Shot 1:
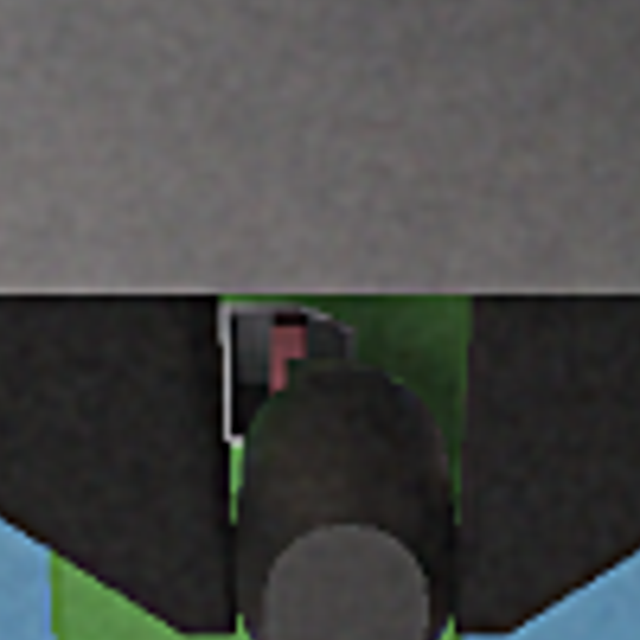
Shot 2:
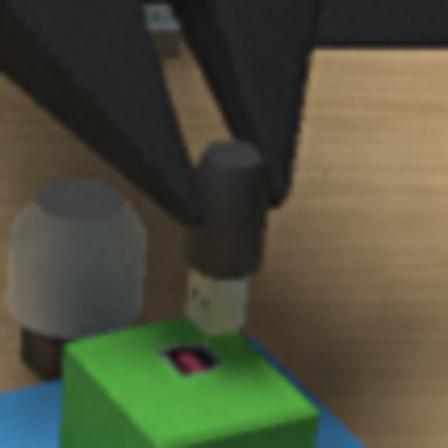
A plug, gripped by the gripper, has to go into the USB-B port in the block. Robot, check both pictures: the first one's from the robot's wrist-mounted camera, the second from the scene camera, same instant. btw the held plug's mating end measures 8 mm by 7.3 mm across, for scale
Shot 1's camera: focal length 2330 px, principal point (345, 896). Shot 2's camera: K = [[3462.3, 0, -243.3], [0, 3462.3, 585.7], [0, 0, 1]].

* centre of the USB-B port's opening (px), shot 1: (288, 375)
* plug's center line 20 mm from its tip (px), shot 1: (345, 529)
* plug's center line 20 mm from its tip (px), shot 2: (226, 219)
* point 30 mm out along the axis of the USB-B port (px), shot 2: (206, 204)
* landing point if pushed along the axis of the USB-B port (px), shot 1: (343, 385)
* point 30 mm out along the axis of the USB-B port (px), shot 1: (278, 540)
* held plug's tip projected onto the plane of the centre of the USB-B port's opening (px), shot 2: (213, 356)
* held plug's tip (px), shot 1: (343, 417)
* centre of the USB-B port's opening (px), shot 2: (192, 359)
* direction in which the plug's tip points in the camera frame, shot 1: [-0.01, -0.50, 0.87]
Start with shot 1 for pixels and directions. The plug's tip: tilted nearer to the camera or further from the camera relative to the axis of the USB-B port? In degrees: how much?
0.2 deg further
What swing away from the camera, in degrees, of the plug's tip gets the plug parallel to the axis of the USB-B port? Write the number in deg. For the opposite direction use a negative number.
-0.2
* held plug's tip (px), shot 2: (216, 322)
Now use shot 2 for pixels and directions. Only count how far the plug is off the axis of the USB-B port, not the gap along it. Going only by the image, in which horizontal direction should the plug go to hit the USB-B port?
Leftward
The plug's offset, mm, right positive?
4 mm
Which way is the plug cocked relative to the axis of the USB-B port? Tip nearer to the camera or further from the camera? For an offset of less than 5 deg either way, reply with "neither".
neither
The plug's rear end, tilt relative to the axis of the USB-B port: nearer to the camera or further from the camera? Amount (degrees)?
0.3 deg further
